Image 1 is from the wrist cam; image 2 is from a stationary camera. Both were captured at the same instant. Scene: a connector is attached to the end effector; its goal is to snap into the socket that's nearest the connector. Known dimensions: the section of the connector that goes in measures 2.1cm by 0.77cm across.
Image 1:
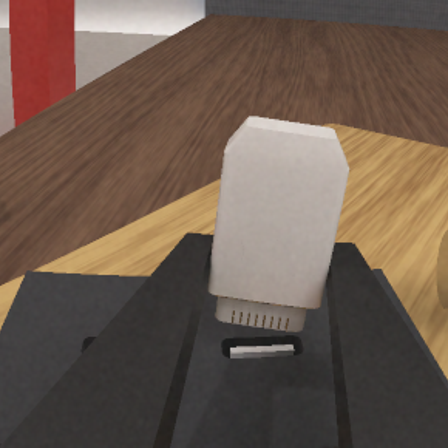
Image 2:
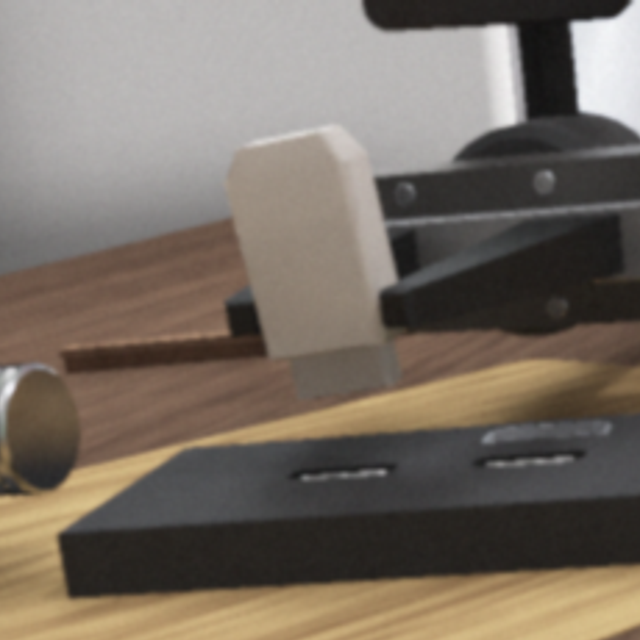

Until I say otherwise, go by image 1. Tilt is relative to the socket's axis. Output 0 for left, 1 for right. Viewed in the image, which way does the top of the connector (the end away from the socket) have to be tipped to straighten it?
0
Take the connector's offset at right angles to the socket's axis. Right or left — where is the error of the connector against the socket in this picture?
Left
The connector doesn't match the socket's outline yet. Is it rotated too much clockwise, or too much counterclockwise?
It's rotated too much clockwise.
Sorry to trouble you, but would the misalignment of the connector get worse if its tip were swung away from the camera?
No
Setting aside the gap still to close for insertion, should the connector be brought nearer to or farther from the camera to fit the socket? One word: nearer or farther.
farther
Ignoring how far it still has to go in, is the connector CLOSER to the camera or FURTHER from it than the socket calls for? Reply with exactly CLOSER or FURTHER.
CLOSER
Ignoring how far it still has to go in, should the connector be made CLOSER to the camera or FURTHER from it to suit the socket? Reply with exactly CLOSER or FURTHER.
FURTHER
